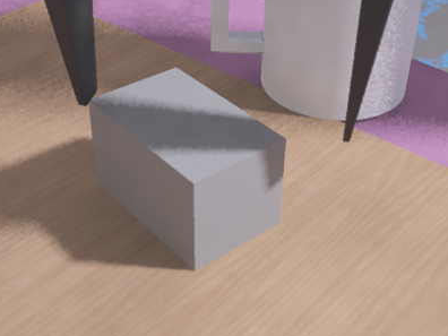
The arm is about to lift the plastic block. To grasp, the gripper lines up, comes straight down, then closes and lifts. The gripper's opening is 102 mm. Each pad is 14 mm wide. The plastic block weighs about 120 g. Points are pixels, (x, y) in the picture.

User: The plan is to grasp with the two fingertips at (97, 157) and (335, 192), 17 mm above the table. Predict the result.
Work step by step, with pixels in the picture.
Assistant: Way in: a finger hits the plastic block at (96, 99).
Answer: A finger hits the plastic block on the way in.
